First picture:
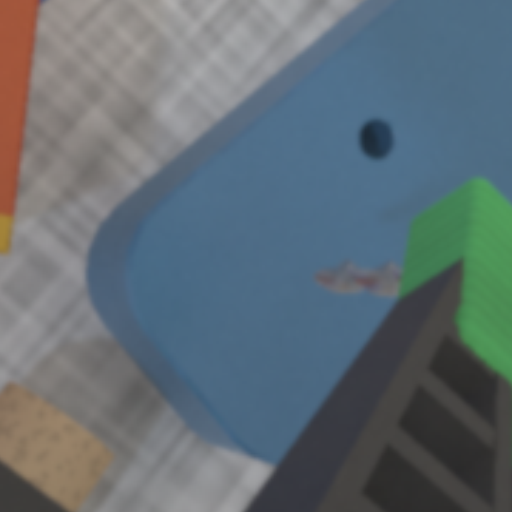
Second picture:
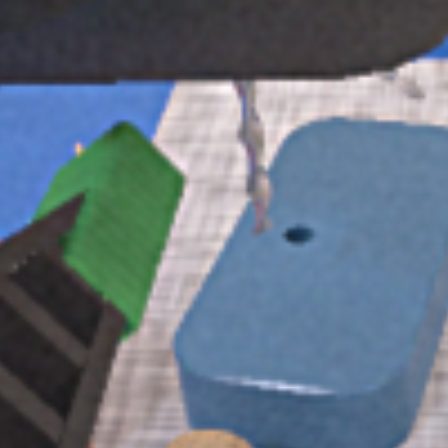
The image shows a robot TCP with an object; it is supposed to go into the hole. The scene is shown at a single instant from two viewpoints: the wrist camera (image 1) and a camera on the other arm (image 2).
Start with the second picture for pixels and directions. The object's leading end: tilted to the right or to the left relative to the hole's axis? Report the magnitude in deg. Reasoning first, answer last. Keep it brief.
Leading end at [262, 229]
20 mm back along its center line: [250, 130]
If it were straight, that would be at [250, 130]
The difference has a component of 0.0 px to the right
At about 6.07 px/mm, that's 0.0 / 6.07 = 0.0 mm
Its rear end leans asin(0.0 / 20) = 0° that way
Final answer: 0°
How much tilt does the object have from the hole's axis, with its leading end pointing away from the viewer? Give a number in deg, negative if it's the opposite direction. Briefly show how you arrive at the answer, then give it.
If it were straight, the object would be seen about 55° from end-on
It's seen about 55° from end-on
Its rear end leans 55 - 55 = 0°
Final answer: 0
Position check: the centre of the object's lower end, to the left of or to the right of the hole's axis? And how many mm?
Left, 6.6 mm
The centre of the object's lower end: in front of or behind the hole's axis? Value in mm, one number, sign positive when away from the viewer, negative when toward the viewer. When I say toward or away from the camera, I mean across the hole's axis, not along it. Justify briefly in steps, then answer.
The second picture: leading end at [262, 229], hole at [299, 233]
The first picture: leading end at [328, 275], hole at [377, 139]
Let g be the gap along the axis, d the offset away from the second picture's camera, and s the offset to the right in the second picture
s ≈ -6.6 mm
In the second picture it looks 1.5 mm out along the axis: 0.81 g + 0.58 d + 0.01 s = 1.5
In the first picture it looks 16.2 mm across the axis (down is positive): -0.8 d + 0.6 s = 16.2
Solving: g = 20.0 mm, d = -25.2 mm
Final answer: -25.2
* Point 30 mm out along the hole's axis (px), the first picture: [491, 124]
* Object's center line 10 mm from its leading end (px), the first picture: [367, 276]
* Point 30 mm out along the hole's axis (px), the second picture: [285, 102]
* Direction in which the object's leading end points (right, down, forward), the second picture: [0.06, 0.83, 0.55]
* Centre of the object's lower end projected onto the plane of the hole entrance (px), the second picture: [273, 318]
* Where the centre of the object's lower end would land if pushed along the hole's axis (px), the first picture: [262, 272]
